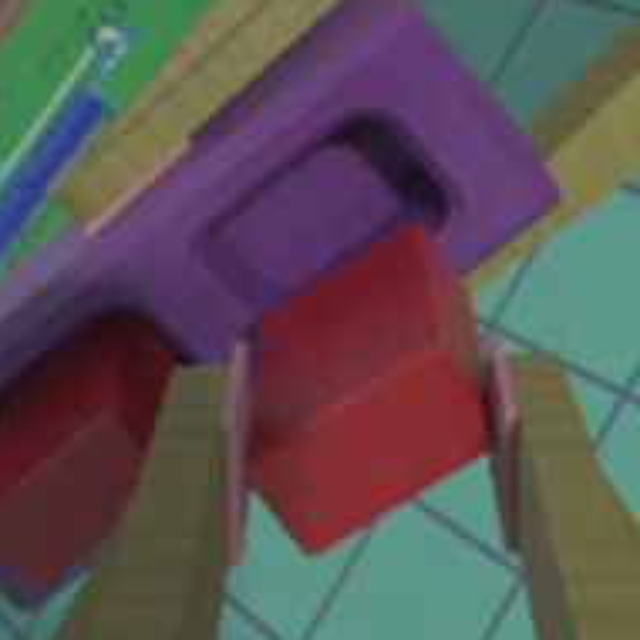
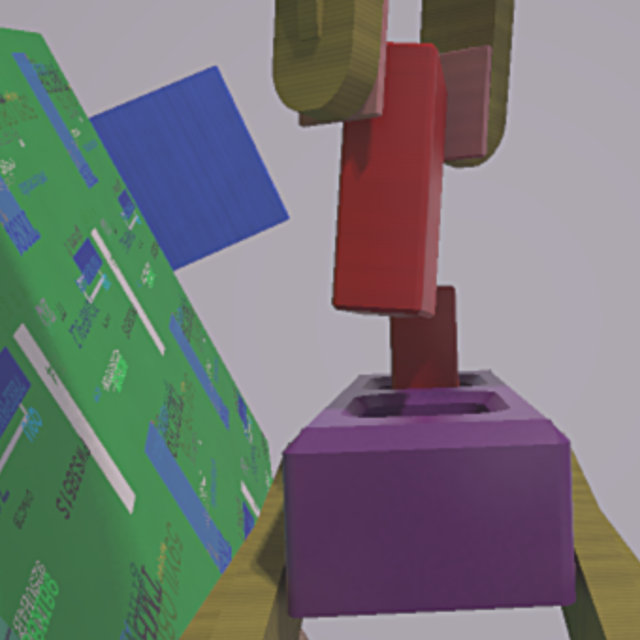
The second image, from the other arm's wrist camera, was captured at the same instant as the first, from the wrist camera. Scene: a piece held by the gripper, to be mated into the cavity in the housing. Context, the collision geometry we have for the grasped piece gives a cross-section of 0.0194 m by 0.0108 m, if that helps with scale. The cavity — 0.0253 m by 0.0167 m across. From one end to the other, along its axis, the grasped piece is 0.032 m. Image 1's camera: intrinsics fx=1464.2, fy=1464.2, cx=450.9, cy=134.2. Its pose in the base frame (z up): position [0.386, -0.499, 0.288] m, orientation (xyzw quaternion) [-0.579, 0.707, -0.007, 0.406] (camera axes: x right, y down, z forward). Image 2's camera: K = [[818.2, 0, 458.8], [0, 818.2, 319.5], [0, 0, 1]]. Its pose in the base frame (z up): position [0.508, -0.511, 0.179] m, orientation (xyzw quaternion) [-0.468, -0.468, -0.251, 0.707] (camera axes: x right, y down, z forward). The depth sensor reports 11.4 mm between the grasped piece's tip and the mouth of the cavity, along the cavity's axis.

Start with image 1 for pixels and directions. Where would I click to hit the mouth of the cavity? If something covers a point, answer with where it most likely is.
[328, 236]
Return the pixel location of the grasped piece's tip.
[366, 308]
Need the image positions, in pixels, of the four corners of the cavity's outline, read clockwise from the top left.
[186, 254], [370, 107], [466, 219], [287, 359]
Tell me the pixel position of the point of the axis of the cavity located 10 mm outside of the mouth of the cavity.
[334, 273]
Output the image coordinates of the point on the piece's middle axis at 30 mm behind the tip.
[370, 445]
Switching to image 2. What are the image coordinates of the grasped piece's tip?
[386, 314]
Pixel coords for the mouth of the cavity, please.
[425, 402]
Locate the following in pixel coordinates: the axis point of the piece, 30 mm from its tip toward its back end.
[400, 82]
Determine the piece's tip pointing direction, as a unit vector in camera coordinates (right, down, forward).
[-0.06, 1.00, -0.02]
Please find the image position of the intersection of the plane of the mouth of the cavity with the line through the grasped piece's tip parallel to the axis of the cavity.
[389, 403]
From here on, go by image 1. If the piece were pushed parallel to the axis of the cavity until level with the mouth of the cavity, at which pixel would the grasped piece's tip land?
[357, 263]
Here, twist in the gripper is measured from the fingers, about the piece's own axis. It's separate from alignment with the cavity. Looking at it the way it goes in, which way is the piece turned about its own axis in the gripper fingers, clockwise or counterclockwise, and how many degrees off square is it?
32° counterclockwise
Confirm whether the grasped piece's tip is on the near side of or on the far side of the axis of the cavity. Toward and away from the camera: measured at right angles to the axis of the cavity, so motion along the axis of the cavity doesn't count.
far side
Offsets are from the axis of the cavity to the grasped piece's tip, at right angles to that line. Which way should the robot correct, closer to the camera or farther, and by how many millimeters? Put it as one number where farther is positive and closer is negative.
-4 mm
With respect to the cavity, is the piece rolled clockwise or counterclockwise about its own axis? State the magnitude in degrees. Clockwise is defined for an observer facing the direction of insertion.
clockwise, 6°
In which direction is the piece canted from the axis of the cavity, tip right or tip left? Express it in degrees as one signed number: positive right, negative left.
+4
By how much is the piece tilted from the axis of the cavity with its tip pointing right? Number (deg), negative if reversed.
+4
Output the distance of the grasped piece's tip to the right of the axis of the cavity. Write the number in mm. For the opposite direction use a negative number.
+3
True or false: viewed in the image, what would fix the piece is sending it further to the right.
False
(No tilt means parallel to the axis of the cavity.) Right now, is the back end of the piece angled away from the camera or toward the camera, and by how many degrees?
Toward the camera, 4 degrees
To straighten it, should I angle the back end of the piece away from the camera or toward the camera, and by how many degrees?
Away from the camera, 4 degrees
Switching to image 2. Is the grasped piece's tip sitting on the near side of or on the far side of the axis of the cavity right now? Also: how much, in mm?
0 mm
